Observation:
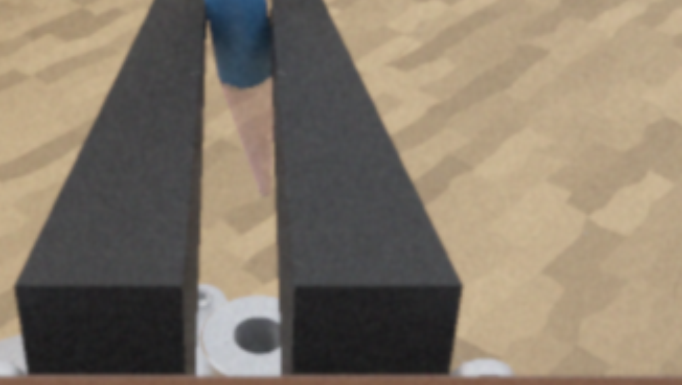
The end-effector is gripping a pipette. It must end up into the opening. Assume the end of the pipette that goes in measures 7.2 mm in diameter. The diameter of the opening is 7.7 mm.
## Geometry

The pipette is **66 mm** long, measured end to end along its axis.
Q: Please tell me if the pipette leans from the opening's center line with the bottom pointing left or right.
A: right

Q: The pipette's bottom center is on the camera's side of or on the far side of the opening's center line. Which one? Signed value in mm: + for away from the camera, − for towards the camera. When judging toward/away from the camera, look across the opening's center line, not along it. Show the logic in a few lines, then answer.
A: Bottom at (265, 192), opening at (259, 335)
Gap along the axis ≈ 25.6 mm
Pushed straight in, it lands at (263, 335)
Its miss has a component of 0.2 px towards the camera
Scale that way ≈ 4.91 px/mm
Offset = 0.2 / 4.91 = 0.0 mm
Answer: 0.0

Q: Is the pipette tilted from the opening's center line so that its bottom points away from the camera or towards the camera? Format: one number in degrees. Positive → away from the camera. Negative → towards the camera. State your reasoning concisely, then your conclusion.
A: If it were straight, the pipette would be seen about 54° from end-on
It's seen about 48° from end-on
Its back end leans 54 - 48 = 6° towards the camera, so its bottom points away from the camera
Answer: +6
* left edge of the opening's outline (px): (233, 334)
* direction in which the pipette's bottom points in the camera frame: [0.13, 0.85, 0.51]
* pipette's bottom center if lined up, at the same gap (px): (260, 192)
